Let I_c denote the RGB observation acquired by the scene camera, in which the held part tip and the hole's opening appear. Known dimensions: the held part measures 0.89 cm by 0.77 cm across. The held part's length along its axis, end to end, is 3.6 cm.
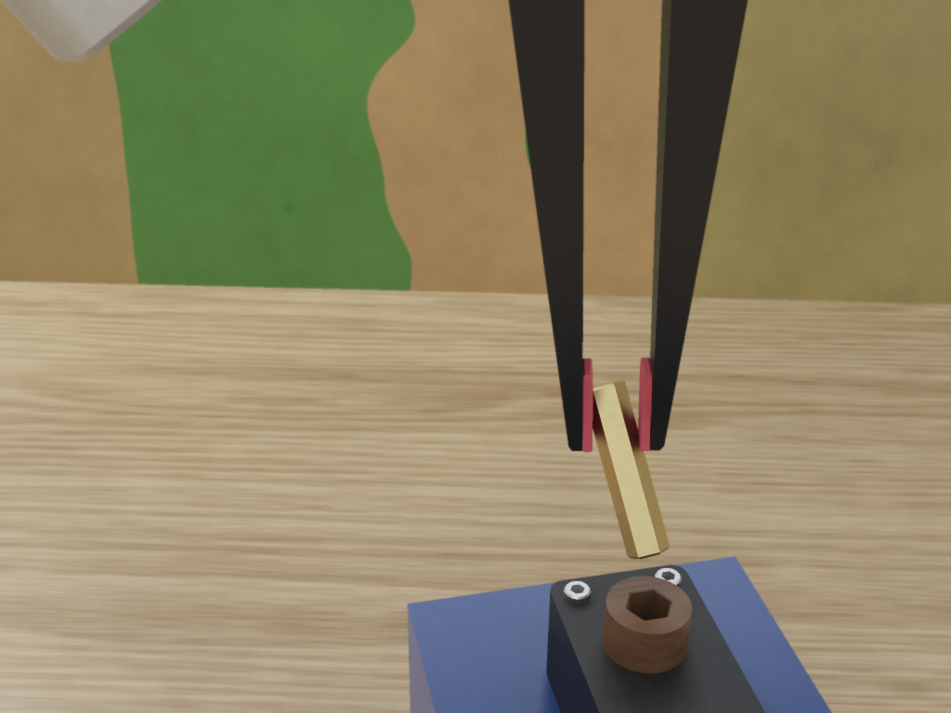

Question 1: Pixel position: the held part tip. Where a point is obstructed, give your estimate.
(649, 553)
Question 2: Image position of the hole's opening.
(648, 604)
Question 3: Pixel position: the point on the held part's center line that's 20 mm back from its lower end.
(623, 460)
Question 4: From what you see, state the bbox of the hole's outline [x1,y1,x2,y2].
[627, 589, 670, 619]
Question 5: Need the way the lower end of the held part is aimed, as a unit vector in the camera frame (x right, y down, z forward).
[0.26, 0.96, -0.01]
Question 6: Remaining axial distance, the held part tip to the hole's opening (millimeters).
9.7 mm
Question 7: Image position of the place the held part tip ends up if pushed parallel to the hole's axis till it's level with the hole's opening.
(645, 590)
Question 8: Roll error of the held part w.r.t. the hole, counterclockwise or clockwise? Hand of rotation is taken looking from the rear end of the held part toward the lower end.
Clockwise
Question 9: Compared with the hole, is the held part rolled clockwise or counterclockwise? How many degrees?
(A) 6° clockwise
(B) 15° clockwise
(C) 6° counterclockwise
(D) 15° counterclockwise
B
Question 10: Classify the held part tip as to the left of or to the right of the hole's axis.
Left
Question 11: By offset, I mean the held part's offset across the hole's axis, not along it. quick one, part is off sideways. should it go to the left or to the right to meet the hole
to the right
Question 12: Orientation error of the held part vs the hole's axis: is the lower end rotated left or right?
Right
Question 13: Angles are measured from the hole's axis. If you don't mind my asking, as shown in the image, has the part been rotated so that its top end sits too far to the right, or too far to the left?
Its top end sits 21° too far to the left.
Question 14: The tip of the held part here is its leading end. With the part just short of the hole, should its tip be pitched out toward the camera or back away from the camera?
Back away from the camera
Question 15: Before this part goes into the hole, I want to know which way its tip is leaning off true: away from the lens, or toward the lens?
Toward the lens
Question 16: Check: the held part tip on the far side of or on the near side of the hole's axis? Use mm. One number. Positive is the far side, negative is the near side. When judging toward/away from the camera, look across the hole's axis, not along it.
4.3
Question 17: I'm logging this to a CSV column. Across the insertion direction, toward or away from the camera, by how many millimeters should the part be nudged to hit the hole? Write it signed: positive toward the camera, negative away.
4.3
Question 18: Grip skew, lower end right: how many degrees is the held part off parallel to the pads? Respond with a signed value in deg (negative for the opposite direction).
14
